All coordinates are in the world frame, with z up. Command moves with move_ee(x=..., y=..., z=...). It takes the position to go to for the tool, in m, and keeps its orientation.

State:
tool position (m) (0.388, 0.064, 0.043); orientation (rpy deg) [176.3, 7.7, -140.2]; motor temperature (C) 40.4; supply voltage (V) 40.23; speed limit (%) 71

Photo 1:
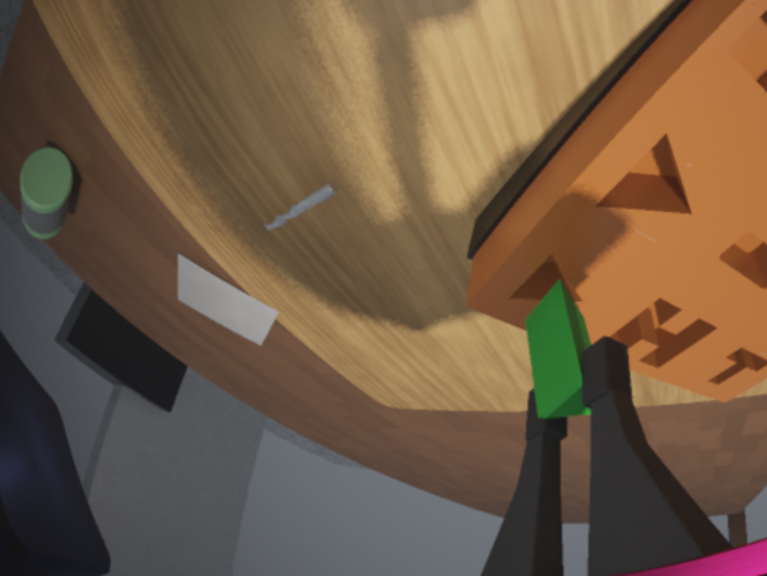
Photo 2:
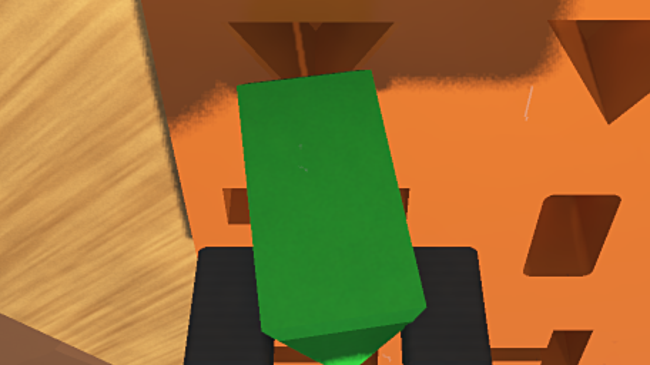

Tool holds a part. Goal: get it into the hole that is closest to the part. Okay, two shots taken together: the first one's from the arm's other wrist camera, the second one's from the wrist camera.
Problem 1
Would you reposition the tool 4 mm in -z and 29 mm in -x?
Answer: move_ee(x=0.359, y=0.064, z=0.039)

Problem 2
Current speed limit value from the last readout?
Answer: 71%
